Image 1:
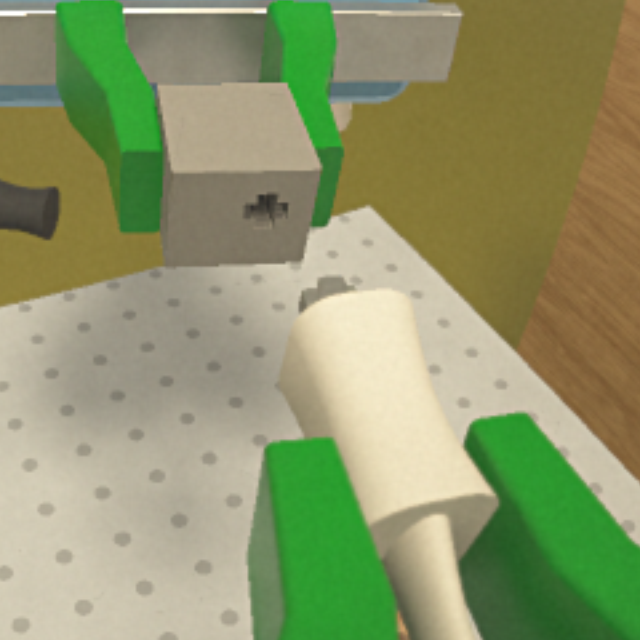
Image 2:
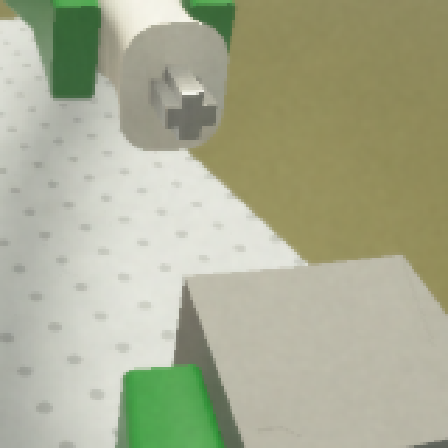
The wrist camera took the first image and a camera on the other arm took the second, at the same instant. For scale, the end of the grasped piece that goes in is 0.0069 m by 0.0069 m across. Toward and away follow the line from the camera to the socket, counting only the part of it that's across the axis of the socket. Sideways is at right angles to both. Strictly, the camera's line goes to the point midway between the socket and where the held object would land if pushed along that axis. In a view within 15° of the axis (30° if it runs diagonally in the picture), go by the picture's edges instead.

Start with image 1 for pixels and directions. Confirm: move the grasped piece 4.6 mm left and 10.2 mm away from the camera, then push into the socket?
Yes. It's already straight, so go ahead.
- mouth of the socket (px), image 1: (265, 211)
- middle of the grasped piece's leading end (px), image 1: (325, 295)
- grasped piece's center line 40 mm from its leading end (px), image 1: (425, 585)
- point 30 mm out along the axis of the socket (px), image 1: (305, 354)
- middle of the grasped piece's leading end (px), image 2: (191, 116)
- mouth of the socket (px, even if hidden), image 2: (250, 332)
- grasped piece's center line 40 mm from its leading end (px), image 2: (128, 17)
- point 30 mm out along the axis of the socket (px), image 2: (189, 192)
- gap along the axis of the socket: 30.0 mm
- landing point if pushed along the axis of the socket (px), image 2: (260, 245)
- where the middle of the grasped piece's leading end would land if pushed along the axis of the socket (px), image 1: (278, 154)
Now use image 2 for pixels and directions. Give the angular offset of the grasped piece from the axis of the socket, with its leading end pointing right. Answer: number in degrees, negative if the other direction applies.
1.7
